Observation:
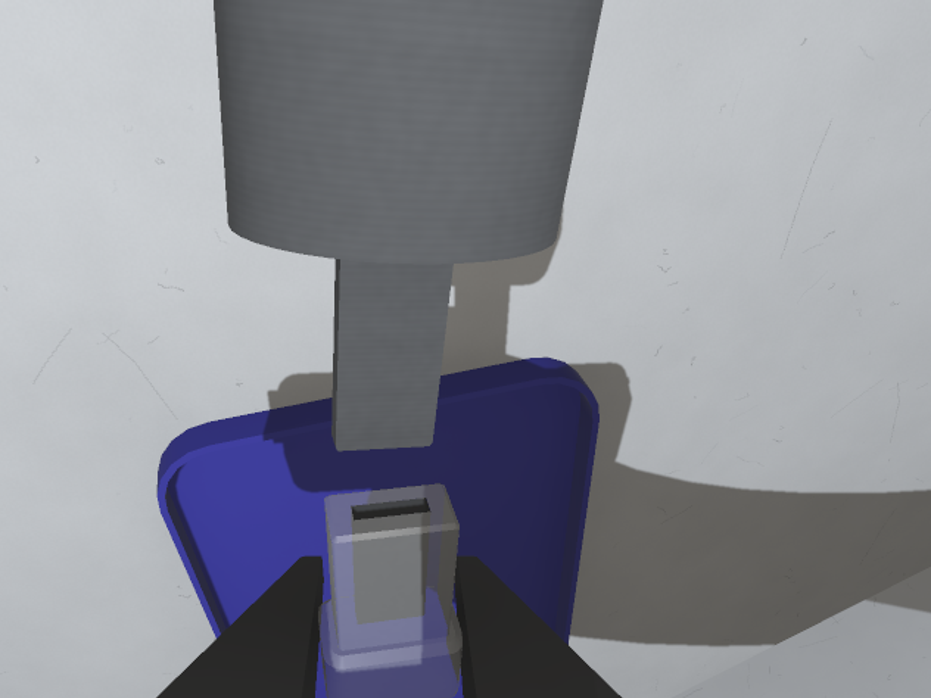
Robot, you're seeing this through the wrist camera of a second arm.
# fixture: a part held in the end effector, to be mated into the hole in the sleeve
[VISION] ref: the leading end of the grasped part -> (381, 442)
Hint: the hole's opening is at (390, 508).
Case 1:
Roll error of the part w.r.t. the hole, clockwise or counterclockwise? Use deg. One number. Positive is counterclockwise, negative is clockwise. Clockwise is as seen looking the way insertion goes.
2

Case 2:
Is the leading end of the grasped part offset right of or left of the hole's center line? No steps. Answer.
left

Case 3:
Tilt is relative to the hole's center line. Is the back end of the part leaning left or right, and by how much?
Right, 3°

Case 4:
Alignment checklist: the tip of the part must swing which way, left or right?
right

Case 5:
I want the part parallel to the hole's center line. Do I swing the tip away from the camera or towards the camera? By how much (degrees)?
away, 5°

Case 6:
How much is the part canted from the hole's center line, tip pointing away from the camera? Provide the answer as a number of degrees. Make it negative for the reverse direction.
-5

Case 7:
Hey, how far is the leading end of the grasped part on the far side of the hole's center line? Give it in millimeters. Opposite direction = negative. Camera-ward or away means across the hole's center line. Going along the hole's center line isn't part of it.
-8.1

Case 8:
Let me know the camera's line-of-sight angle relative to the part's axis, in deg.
60°

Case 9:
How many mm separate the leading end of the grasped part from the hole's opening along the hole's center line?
12.7 mm

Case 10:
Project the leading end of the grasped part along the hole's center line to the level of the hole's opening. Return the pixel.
(381, 576)
